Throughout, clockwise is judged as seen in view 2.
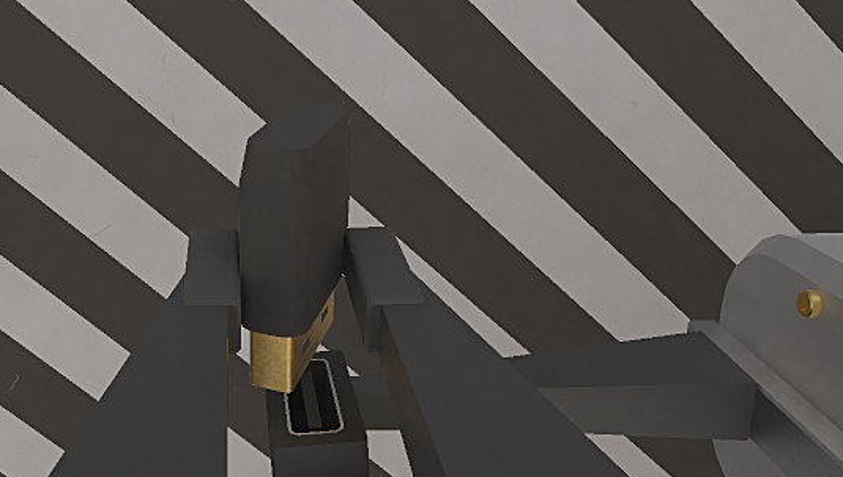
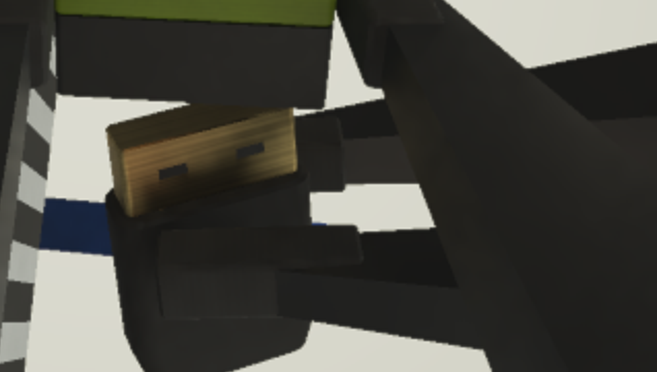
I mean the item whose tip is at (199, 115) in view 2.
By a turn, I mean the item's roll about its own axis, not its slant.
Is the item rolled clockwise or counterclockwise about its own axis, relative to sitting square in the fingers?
Counterclockwise
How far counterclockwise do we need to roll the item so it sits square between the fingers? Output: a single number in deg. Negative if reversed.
-22.1
